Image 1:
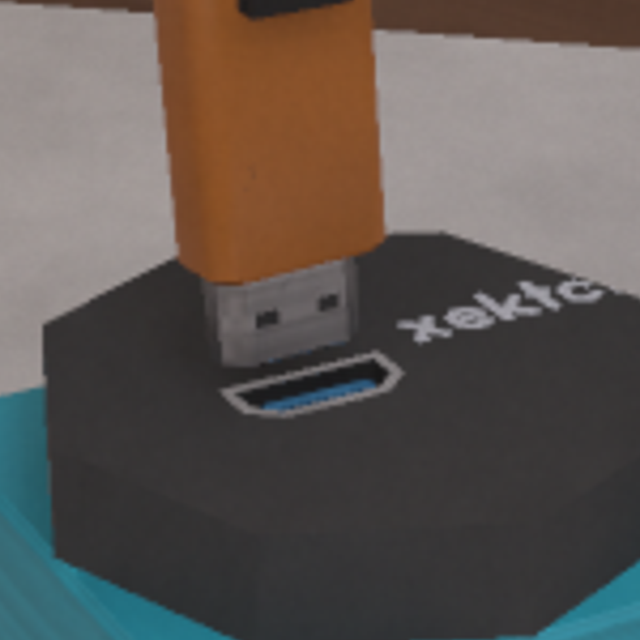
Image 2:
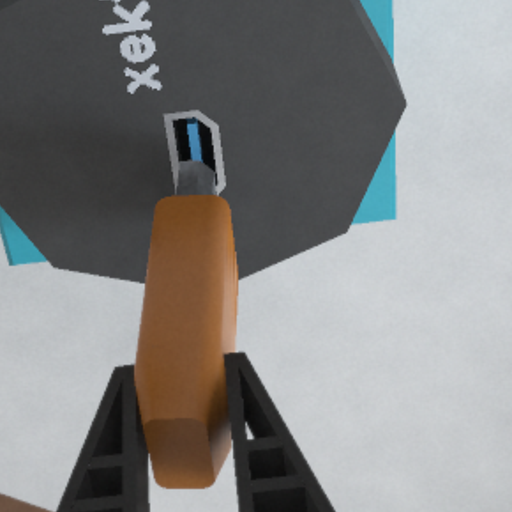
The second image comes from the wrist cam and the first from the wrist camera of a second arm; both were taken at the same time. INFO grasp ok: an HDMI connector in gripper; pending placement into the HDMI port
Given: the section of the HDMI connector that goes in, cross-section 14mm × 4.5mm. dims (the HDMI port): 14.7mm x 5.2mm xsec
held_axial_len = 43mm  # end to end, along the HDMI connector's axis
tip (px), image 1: [289, 347]
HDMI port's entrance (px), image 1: [318, 387]
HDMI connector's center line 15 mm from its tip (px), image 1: [277, 190]
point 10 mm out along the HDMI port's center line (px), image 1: [319, 289]
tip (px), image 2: [201, 197]
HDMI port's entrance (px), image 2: [196, 159]
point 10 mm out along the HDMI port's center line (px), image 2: [200, 204]
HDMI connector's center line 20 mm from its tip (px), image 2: [192, 302]
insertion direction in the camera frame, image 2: [-0.05, -0.59, 0.81]
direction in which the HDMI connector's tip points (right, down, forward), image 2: [0.07, -0.62, 0.78]
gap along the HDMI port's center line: 5 mm
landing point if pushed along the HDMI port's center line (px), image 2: [199, 175]
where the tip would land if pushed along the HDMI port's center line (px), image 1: [289, 395]

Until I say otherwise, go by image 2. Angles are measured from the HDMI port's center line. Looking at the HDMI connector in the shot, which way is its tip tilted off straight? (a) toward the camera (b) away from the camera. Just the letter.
a

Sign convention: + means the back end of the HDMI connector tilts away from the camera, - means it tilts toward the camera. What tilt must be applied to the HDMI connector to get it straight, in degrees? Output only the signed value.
-2

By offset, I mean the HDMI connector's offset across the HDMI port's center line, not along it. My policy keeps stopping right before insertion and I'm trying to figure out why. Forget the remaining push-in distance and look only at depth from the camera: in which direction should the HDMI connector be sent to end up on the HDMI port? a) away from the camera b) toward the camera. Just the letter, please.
b

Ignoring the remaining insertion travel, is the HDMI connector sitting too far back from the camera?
Yes.

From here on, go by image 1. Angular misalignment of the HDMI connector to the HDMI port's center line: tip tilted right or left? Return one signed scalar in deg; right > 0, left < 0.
5

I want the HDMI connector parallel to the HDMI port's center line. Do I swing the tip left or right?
left

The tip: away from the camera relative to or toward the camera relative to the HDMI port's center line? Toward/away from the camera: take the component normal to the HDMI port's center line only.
toward
